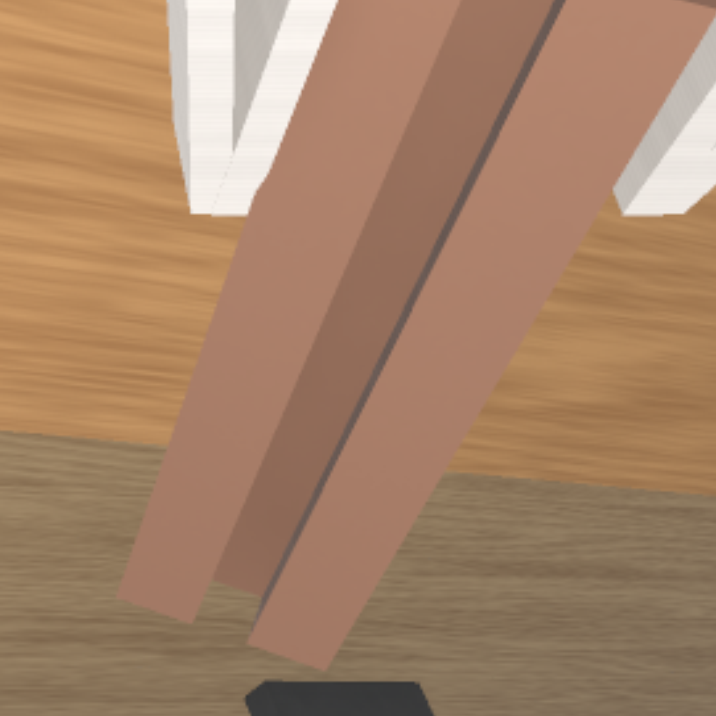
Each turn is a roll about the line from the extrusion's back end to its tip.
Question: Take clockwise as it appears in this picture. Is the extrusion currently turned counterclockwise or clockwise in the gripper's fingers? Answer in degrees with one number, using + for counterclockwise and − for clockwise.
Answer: -24
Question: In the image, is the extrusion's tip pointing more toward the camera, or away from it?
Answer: away
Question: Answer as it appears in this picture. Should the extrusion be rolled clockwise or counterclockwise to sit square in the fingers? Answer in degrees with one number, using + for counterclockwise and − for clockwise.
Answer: 24
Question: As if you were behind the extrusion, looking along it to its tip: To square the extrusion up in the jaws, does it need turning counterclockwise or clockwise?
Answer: counterclockwise
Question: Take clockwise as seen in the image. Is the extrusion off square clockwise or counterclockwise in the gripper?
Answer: clockwise
